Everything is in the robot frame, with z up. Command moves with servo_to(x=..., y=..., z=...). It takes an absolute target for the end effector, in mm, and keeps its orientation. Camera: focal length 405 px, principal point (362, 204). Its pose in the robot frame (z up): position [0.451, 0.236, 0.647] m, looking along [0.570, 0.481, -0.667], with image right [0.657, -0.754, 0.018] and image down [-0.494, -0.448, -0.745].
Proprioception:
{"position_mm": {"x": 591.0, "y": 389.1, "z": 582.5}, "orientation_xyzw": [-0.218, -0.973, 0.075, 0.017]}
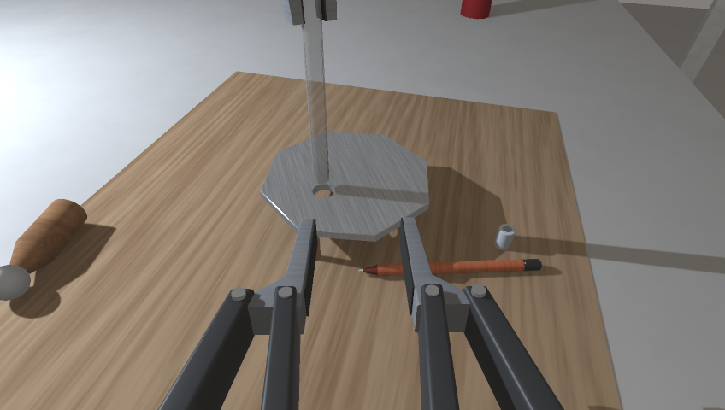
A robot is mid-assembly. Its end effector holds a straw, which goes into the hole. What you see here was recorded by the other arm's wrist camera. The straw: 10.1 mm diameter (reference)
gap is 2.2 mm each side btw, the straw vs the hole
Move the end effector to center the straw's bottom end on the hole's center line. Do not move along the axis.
servo_to(x=589.5, y=386.1, z=582.5)
